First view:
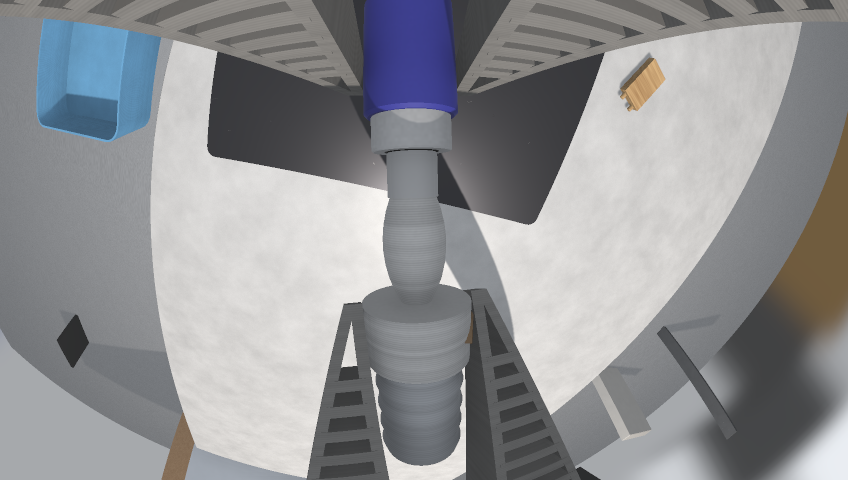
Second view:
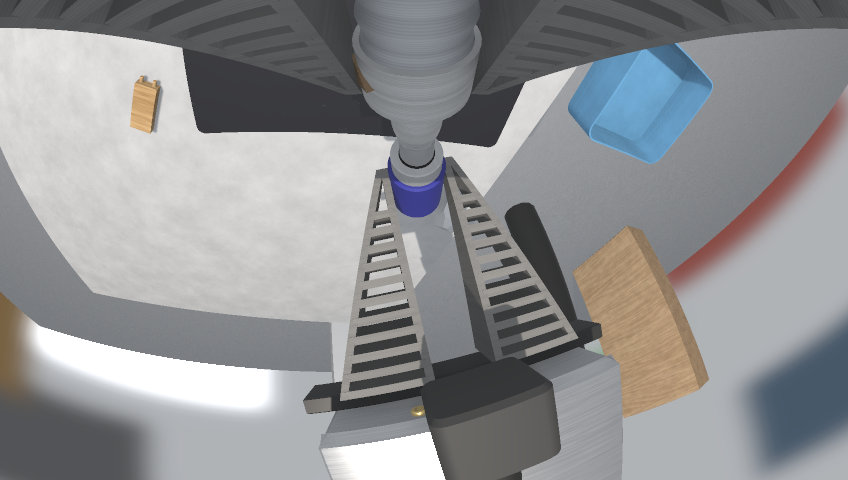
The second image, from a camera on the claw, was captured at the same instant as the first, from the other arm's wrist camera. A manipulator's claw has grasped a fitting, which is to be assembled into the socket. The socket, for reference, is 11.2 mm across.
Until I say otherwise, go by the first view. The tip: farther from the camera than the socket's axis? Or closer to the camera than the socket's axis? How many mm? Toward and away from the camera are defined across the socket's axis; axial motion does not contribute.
0 mm

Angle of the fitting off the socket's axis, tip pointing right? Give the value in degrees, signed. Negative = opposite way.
0
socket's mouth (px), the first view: [411, 151]
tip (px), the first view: [411, 152]
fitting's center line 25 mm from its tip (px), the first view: [415, 266]
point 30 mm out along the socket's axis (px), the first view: [416, 287]
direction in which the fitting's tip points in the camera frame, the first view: [-0.03, -0.98, -0.18]
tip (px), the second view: [416, 152]
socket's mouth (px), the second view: [416, 152]
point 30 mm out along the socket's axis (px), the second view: [416, 90]
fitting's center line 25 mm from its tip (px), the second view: [416, 102]
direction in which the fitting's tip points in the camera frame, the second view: [-0.01, 0.26, 0.97]
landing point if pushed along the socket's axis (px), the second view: [416, 152]
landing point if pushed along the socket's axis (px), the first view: [411, 151]
